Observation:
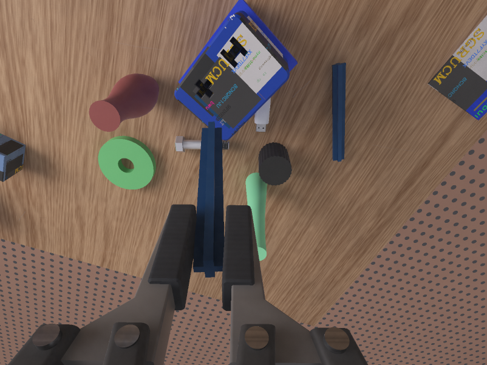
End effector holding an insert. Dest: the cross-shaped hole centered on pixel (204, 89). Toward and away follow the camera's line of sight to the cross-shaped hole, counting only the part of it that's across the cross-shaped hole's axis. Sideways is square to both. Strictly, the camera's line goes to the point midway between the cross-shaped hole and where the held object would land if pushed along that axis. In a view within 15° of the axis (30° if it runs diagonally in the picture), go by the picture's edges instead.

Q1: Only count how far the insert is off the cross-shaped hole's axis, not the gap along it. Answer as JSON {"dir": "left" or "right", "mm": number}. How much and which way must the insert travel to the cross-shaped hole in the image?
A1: {"dir": "left", "mm": 12.5}
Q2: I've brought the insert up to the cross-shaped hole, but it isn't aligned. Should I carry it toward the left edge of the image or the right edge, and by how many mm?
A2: The left edge, 12.5 mm
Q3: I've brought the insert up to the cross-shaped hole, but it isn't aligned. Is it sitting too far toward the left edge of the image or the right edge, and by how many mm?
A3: The right edge, 12.5 mm
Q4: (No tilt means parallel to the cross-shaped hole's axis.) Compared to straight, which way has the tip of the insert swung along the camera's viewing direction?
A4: Toward the camera
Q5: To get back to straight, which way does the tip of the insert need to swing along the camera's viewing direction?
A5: Away from the camera
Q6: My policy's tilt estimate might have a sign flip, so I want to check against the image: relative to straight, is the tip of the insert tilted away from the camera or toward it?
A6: The tip is tilted toward the camera.
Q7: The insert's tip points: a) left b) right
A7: a
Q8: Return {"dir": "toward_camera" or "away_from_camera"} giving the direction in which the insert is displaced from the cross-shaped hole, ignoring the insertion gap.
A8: {"dir": "away_from_camera"}
